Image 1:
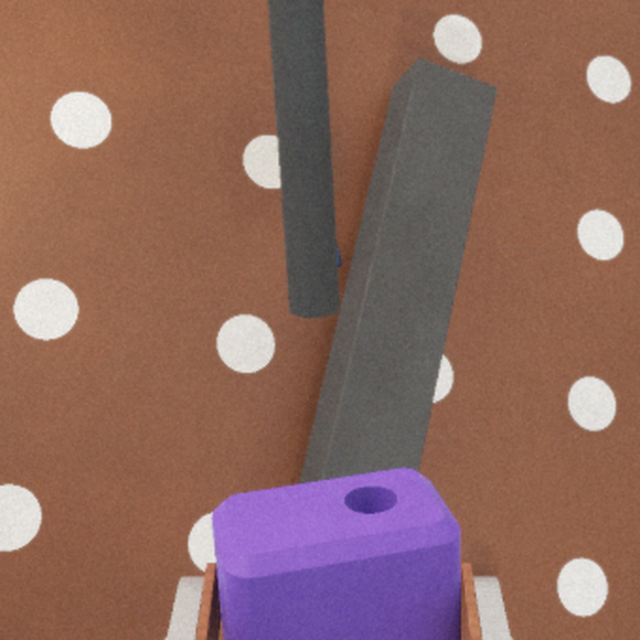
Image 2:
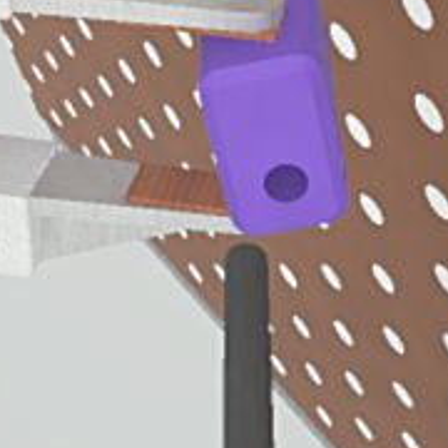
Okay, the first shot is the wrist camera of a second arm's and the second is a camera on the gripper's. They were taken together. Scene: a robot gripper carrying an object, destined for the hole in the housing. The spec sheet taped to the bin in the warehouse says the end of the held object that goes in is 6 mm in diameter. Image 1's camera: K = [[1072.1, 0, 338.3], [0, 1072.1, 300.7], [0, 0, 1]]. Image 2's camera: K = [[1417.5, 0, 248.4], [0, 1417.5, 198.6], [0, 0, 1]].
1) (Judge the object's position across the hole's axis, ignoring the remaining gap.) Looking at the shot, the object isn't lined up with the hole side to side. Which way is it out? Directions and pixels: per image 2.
Left
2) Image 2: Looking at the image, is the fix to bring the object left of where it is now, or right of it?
The fix is to bring it right.
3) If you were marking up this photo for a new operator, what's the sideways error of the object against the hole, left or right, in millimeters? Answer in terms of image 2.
Left, 6 mm
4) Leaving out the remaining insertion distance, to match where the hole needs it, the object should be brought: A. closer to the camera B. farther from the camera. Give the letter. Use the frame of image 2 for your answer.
B
